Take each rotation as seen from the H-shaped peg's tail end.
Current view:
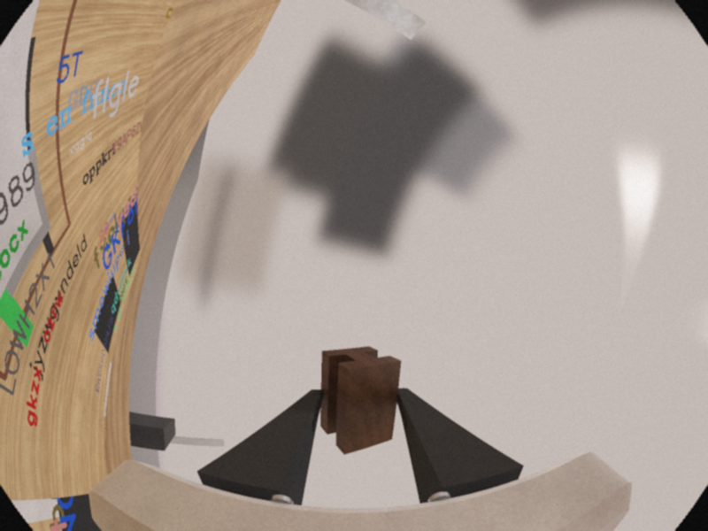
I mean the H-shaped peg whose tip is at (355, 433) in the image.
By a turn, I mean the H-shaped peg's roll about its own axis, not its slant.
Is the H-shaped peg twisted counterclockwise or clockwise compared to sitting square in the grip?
counterclockwise
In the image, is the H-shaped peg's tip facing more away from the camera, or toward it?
away
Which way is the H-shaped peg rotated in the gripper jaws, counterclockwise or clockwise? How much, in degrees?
30.2° counterclockwise
